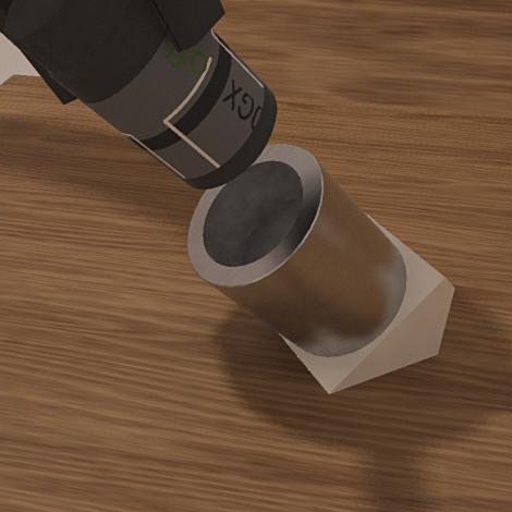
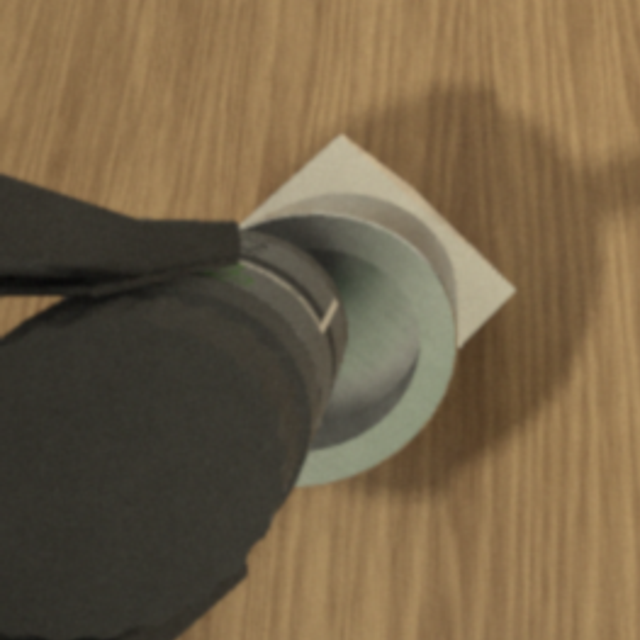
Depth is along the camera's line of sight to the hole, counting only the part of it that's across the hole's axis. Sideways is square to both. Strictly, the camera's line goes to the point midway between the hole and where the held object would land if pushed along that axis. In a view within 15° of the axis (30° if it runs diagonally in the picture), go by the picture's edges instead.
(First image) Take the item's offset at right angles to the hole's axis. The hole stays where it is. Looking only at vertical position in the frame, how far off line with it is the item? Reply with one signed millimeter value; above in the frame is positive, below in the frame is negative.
+12.2 mm
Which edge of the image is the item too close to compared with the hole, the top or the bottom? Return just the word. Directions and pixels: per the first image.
top
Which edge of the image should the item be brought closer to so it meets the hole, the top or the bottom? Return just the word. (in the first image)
bottom
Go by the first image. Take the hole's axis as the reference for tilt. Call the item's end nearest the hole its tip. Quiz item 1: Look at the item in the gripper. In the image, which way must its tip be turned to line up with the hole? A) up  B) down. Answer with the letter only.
B
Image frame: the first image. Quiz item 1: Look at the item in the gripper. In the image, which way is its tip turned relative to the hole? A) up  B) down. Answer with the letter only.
A
